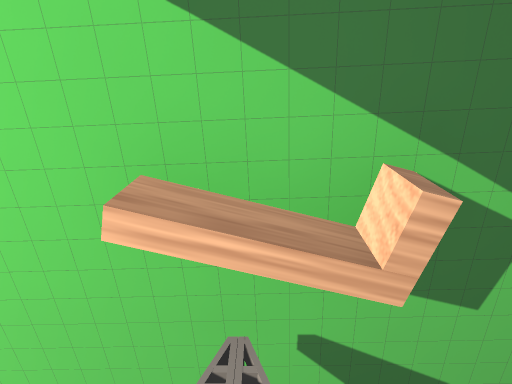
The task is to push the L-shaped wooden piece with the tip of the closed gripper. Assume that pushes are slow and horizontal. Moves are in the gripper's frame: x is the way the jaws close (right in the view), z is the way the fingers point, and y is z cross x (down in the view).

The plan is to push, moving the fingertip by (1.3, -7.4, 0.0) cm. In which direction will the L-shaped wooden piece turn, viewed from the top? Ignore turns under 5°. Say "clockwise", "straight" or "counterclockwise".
clockwise
